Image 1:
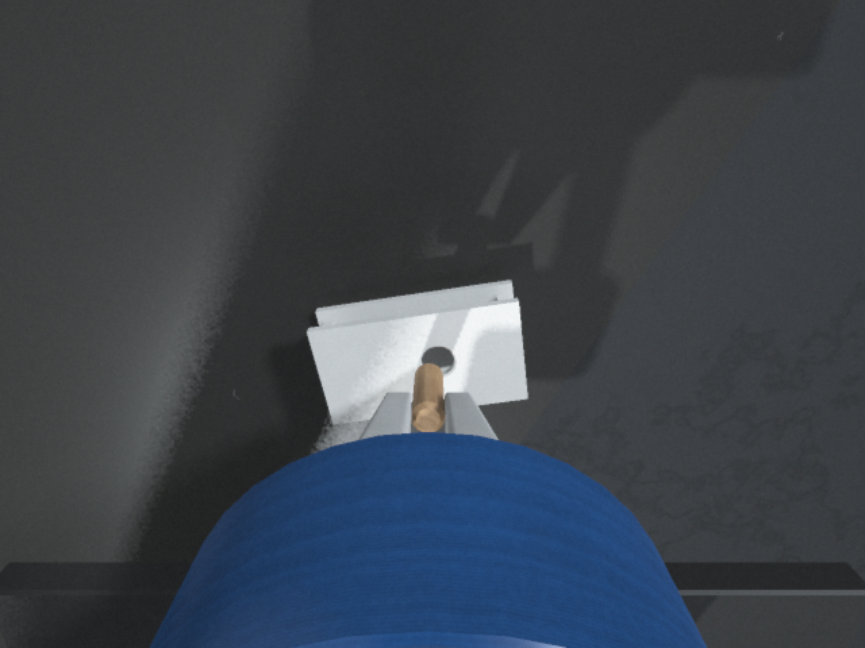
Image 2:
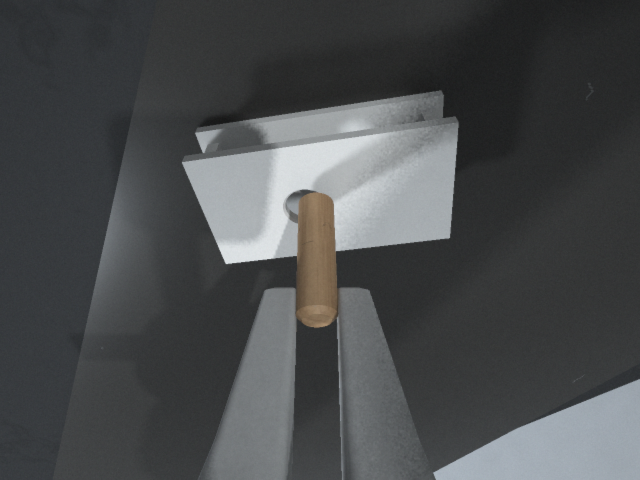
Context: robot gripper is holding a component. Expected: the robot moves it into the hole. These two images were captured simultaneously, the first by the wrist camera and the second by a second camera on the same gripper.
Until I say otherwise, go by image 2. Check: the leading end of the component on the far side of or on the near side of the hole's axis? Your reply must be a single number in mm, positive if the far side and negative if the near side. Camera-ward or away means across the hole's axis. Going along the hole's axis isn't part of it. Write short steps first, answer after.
Image 2: leading end at (316, 200), hole at (305, 207)
Image 1: leading end at (428, 375), hole at (437, 362)
Let g be the gap along the axis, d the offset away from image 2's camera, and s the offset to the right in image 2
s ≈ 2.5 mm
In image 2 it looks -1.6 mm out along the axis: 0.61 g + 0.8 d - 0.02 s = -1.6
In image 1 it looks 3.7 mm out along the axis: 0.5 g - 0.87 d - 0.05 s = 3.7
Solving: g = 1.8 mm, d = -3.3 mm
Final answer: -3.3
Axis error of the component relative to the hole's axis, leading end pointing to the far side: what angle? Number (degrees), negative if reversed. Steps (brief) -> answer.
If it were straight, the component would be seen about 36° from end-on
It's seen about 48° from end-on
Its rear end leans 48 - 36 = 12° to the far side, so its leading end points to the near side
Final answer: -12
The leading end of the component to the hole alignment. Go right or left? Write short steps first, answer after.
Leading end at (316, 200), hole at (305, 207)
Gap along the axis ≈ 1.8 mm
Pushed straight in, it lands at (316, 196)
Its miss has a component of 10.5 px right
Scale that way ≈ 4.17 px/mm
Offset = 10.5 / 4.17 = 2.5 mm
Final answer: left
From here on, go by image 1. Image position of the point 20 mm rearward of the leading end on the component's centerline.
(428, 401)
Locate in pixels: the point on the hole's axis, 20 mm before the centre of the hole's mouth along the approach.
(439, 400)
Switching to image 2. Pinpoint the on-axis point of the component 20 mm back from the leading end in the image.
(316, 273)
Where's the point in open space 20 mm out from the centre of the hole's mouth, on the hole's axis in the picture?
(303, 266)
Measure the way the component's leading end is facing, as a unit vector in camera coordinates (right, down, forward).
[-0.01, -0.81, 0.59]
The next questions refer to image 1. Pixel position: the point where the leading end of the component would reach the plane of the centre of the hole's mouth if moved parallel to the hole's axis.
(428, 372)
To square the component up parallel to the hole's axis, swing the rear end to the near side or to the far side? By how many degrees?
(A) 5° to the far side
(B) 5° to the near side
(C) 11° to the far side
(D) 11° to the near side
C
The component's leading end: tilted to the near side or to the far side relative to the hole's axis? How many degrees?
11° to the far side
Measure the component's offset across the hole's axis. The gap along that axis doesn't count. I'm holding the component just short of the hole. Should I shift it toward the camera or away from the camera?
I should shift it toward the camera.
